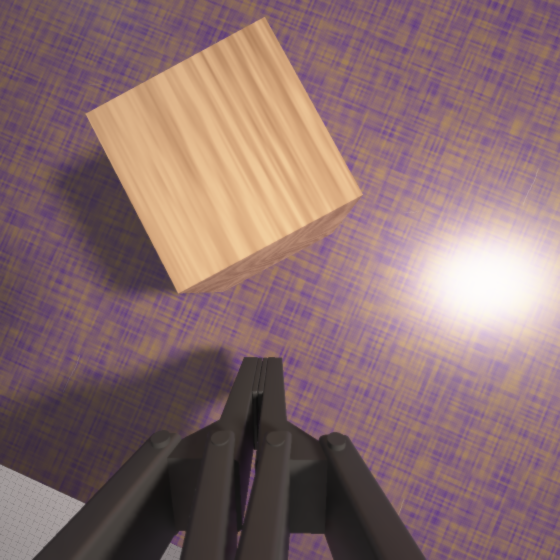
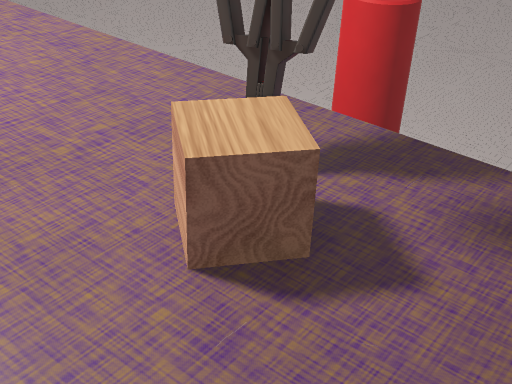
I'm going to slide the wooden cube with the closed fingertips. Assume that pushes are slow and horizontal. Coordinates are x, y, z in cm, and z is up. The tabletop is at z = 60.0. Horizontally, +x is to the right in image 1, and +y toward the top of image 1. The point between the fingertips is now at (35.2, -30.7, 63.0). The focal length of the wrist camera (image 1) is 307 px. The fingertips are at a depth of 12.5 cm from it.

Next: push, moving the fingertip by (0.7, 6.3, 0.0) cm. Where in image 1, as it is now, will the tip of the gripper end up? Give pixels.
(281, 229)

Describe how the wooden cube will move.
It slides, and turns counterclockwise by about 15° (seen from above).

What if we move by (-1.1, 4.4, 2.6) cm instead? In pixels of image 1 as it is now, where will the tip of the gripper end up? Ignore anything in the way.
(222, 270)

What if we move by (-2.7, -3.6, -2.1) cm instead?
(209, 445)
